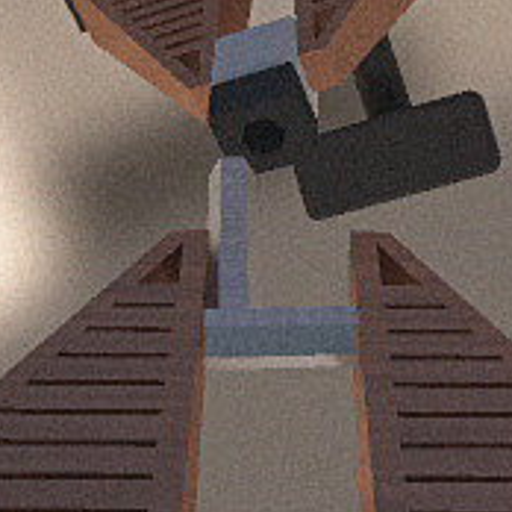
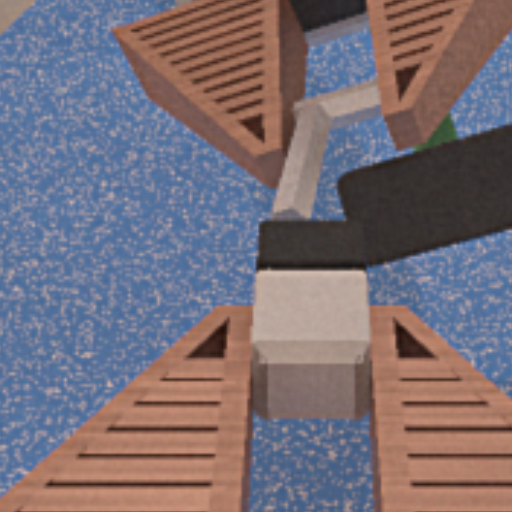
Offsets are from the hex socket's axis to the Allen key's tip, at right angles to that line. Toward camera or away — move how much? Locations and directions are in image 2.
3.0 mm toward the camera.

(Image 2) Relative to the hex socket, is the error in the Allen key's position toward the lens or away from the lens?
Away from the lens

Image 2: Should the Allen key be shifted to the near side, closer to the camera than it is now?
Yes

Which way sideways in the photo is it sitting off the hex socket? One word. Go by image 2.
left

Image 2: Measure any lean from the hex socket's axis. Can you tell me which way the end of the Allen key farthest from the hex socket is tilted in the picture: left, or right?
Right

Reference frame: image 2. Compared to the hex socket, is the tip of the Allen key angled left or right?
Left.

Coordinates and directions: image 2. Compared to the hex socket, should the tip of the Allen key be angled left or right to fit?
Right.

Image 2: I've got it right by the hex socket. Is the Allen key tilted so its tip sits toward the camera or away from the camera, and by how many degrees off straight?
Tip toward the camera, 7°
